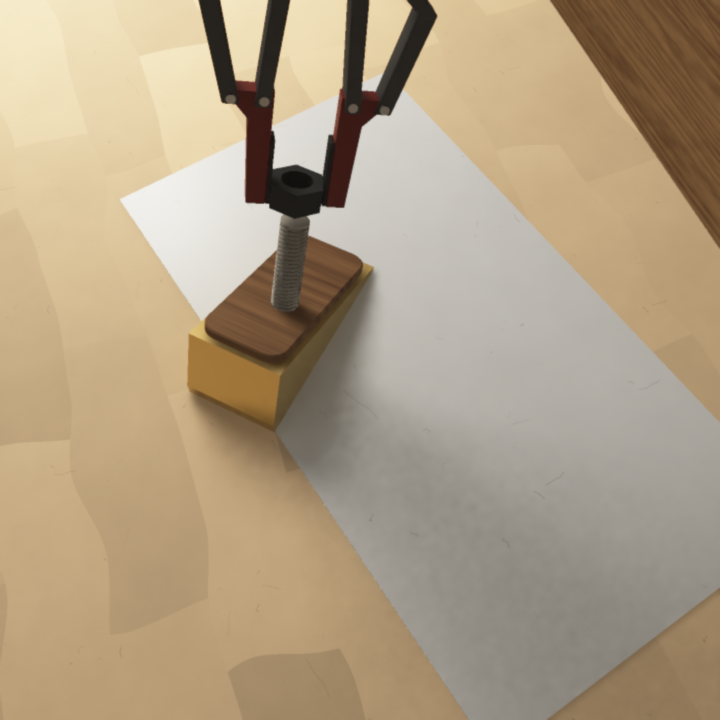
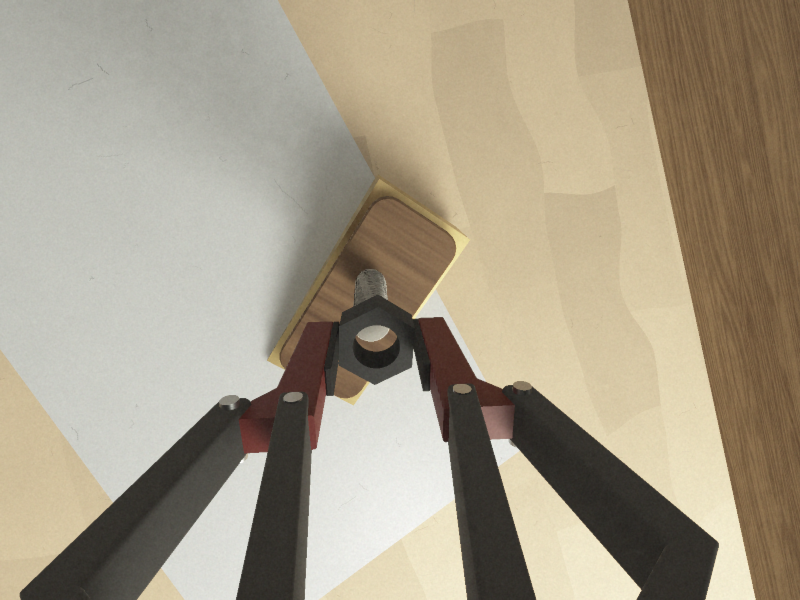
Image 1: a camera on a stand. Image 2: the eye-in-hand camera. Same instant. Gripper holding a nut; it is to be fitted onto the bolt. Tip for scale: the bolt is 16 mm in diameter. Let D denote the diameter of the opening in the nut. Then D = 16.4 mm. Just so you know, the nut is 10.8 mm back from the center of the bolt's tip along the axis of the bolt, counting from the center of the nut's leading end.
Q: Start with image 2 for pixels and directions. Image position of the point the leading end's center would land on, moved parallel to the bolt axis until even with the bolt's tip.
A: [375, 320]
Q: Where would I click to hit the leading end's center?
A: [376, 331]
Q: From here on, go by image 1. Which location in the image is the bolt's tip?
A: [295, 219]
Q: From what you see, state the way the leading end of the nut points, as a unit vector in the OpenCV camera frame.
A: [-0.16, 0.73, 0.67]
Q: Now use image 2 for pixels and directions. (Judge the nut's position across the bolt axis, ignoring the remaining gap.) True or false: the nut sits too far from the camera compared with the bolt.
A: False
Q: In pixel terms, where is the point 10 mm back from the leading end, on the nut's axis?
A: [376, 342]
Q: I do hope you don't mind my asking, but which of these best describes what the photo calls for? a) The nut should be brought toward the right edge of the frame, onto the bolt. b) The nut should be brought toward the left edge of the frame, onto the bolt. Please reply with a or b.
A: b
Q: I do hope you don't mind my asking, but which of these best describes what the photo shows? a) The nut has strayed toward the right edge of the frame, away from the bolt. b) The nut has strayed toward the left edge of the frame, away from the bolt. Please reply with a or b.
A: a
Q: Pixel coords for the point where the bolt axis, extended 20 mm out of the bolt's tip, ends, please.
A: [371, 345]
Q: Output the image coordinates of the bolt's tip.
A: [371, 324]
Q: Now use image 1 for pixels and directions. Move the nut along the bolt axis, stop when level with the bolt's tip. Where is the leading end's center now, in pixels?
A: [291, 220]
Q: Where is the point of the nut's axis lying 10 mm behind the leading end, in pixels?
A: [296, 185]
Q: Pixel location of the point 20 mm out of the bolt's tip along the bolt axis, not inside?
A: [299, 186]
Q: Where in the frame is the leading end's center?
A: [294, 202]
